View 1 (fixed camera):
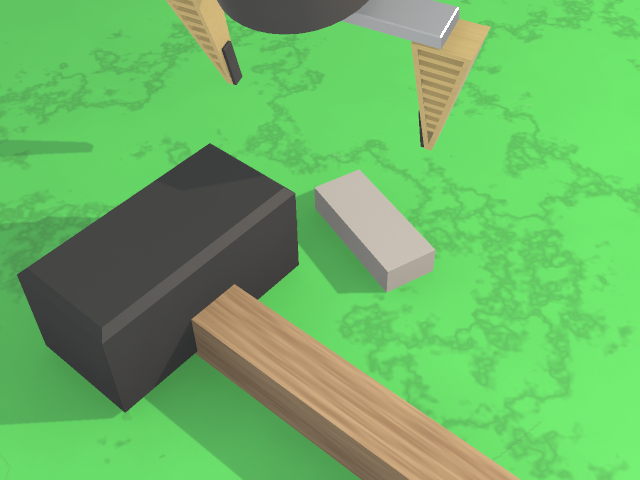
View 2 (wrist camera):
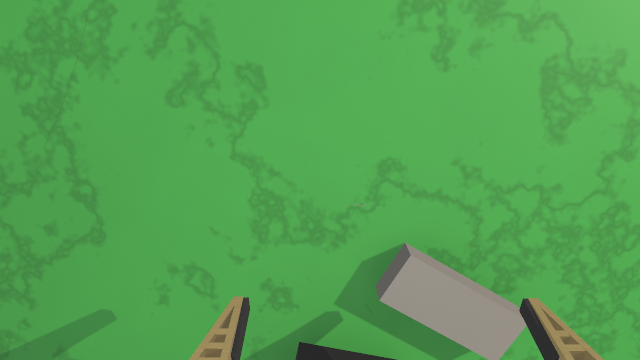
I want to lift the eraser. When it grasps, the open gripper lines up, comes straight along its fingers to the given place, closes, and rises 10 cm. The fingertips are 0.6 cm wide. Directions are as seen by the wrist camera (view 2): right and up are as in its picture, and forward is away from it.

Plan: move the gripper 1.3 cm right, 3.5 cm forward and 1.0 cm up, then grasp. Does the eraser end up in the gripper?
No.

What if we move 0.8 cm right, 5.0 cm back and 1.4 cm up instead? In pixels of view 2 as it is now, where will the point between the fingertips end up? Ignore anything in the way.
(456, 306)

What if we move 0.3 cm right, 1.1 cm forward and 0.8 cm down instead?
(387, 317)

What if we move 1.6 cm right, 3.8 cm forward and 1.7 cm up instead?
(409, 236)

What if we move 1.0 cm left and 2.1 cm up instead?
(354, 238)
